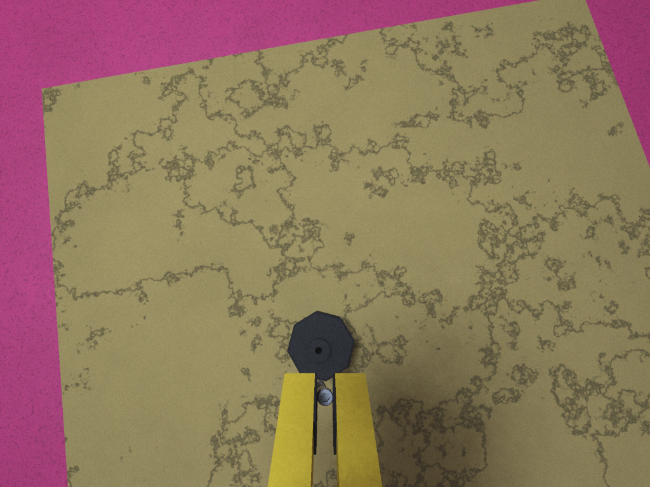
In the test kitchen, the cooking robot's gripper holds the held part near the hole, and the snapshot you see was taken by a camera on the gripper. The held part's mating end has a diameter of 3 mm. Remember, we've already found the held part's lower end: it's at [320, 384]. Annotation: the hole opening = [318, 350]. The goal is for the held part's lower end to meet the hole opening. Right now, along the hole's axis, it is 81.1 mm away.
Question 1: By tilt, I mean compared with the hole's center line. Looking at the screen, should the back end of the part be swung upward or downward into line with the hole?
downward
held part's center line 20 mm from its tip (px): [324, 395]
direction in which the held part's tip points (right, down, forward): [-0.07, 0.25, 0.97]
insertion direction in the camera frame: [0.00, 0.17, 0.99]
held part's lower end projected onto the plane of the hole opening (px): [322, 350]
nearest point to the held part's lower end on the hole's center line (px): [314, 384]
